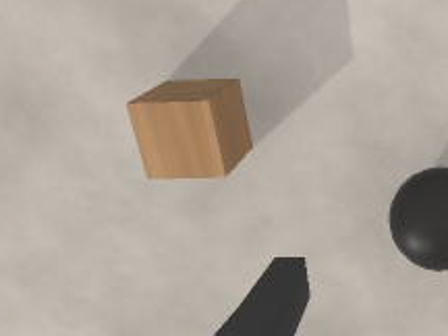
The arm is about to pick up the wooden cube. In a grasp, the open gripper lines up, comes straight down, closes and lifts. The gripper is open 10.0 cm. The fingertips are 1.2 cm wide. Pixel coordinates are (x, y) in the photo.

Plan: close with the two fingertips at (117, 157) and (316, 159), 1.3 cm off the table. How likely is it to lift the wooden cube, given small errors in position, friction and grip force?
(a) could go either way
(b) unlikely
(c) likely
a
